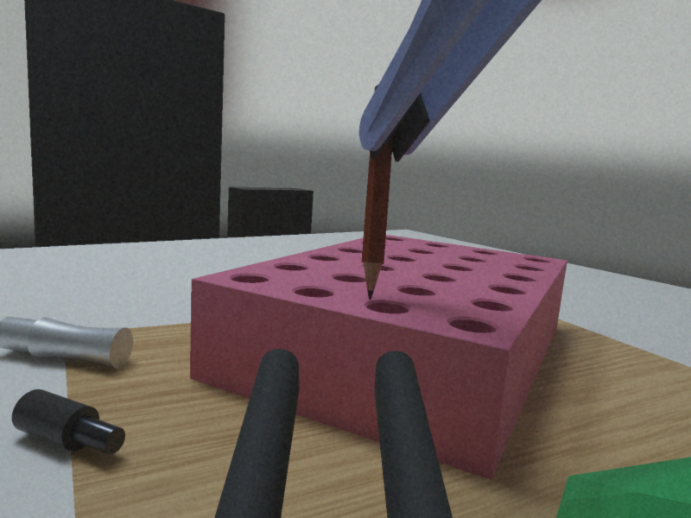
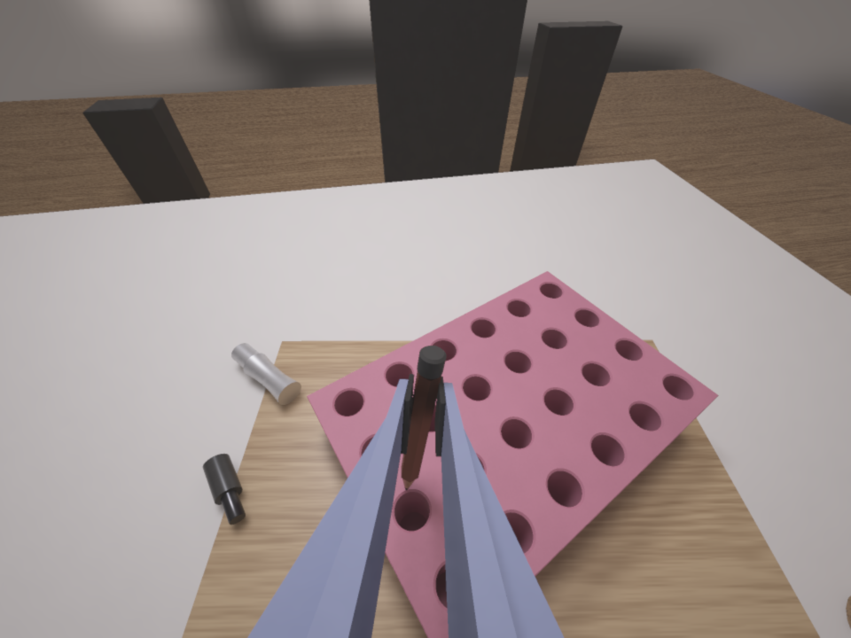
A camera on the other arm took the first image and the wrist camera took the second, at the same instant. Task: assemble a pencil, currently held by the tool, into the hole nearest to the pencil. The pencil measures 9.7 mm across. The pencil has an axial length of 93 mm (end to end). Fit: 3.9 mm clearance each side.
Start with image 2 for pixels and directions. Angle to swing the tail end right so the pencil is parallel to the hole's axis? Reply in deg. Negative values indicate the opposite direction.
-7
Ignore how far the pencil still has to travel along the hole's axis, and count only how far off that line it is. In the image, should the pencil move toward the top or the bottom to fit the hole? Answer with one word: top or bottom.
bottom
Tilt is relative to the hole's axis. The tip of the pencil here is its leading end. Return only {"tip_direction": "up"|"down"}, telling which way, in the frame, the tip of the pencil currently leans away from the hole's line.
{"tip_direction": "down"}
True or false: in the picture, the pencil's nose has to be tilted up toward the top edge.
True
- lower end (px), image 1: [369, 299]
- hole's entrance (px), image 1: [387, 306]
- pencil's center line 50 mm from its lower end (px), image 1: [378, 183]
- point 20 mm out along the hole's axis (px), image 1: [392, 259]
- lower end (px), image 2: [406, 489]
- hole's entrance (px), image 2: [412, 510]
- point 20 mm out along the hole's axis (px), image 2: [410, 499]
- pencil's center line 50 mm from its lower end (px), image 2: [418, 428]
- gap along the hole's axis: 1 mm
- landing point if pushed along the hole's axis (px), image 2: [406, 490]
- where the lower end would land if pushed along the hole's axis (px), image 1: [369, 301]
